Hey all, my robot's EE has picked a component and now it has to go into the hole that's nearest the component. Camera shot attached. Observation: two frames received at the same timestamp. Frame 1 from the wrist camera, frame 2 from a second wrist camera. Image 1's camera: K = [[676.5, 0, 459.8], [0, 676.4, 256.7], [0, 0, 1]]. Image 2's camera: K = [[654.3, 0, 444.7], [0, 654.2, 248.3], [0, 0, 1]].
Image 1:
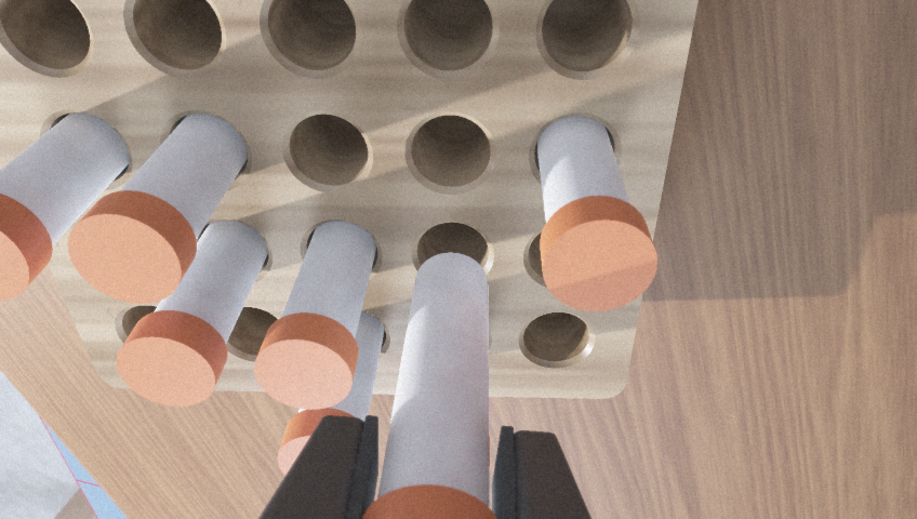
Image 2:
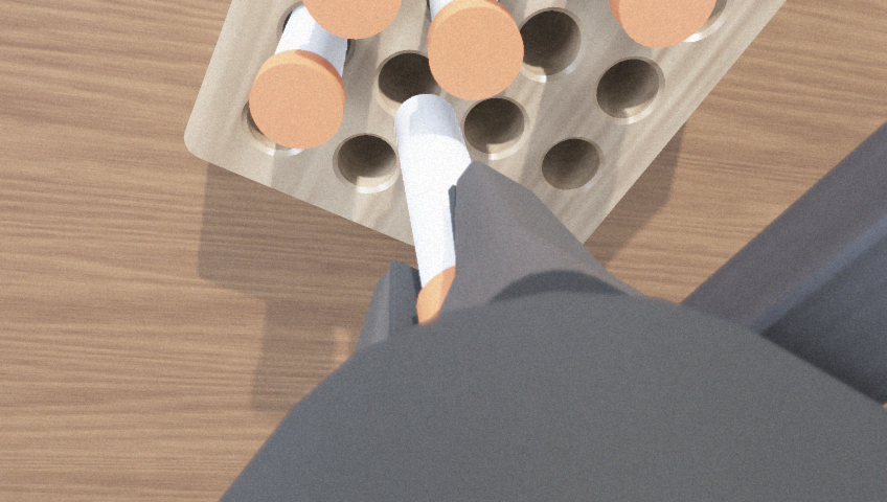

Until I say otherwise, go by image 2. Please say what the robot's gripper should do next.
Tilt the component's back end 5.1° left and 3.4° towards the camera, pivoting on its tip. Move the component 2.5 mm left and 2.1 mm towards the camera. Then push it straight in.

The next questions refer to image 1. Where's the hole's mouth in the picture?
[452, 255]

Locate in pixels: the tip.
[451, 281]

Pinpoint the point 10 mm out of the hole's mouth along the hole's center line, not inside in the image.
[449, 288]

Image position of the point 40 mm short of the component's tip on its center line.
[437, 458]

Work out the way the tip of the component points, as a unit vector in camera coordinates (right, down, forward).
[0.03, -0.49, 0.87]

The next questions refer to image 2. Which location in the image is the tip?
[424, 120]

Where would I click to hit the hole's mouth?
[410, 86]

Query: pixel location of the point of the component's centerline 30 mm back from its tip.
[447, 212]

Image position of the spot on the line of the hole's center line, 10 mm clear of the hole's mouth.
[410, 106]

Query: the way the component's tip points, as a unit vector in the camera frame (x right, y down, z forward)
[-0.15, -0.64, 0.75]

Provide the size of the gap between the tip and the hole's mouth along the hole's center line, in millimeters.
12.0 mm

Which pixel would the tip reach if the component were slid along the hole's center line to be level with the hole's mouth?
[422, 94]

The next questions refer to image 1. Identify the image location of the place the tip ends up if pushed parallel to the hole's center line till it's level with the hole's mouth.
[454, 241]

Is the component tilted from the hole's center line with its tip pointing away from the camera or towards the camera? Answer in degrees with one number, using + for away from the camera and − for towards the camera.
+6.1

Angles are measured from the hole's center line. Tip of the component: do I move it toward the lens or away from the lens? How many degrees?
Toward the lens, 6.1°
